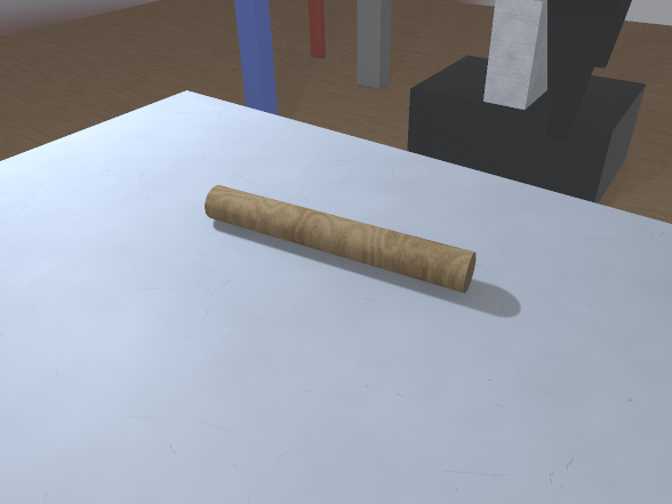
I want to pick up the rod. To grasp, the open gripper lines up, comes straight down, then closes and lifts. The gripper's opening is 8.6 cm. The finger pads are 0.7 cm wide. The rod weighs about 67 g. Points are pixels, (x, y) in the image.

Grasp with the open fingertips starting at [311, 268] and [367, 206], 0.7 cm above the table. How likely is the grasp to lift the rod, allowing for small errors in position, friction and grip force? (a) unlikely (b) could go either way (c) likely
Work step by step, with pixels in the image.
Way in: clear.
The fingers overlap it by 2.0 cm from their tips.
Width at the pads: 2.6 cm
Once gripped, the pads press on it head-on.
Weight: about 67 g
Center of mass: [329, 233], 0.4 cm horizontally from the middle of where it's gripped
The pads can hold that.
Answer: c
